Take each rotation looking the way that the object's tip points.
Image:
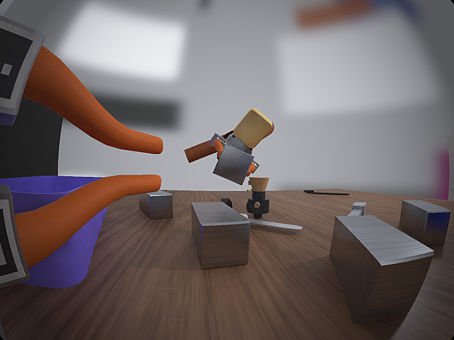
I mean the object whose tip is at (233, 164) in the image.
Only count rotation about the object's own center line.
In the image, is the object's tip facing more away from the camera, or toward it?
toward
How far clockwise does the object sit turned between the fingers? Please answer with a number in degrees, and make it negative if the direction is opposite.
12
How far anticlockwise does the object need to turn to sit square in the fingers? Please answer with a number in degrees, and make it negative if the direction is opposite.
12
